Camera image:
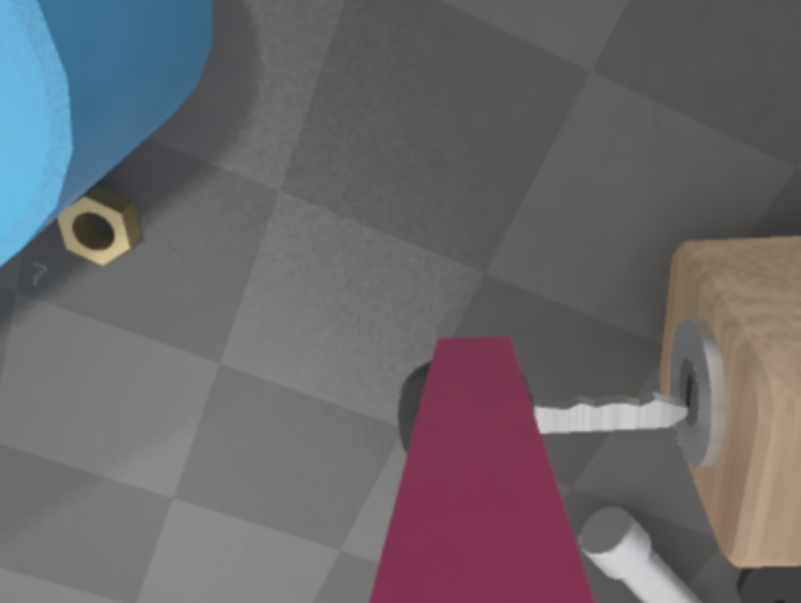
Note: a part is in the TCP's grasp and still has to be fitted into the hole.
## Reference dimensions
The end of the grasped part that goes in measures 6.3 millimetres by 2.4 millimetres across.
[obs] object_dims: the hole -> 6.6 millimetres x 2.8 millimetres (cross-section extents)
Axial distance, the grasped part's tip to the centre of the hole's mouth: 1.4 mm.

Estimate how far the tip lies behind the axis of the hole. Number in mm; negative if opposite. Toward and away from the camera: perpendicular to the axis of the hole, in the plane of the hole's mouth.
-1.7

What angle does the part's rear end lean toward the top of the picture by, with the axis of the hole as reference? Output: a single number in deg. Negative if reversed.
-1

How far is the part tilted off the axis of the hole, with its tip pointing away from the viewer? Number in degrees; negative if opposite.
0

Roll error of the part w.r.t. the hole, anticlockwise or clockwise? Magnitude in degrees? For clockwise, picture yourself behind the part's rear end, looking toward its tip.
0°

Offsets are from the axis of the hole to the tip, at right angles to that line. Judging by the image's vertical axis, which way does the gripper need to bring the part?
Up

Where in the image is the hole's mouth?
[689, 391]

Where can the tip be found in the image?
[684, 408]

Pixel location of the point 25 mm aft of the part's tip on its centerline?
[541, 414]

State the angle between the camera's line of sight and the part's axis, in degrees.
75°

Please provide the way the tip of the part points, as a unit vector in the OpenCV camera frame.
[1.00, -0.05, -0.04]

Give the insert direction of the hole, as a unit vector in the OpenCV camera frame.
[1.00, -0.04, -0.04]

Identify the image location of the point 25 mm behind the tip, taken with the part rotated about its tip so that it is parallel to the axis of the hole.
[541, 413]

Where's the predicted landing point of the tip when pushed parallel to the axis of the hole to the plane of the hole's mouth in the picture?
[692, 407]

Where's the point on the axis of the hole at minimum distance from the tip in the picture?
[681, 392]

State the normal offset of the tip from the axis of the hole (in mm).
3.3 mm
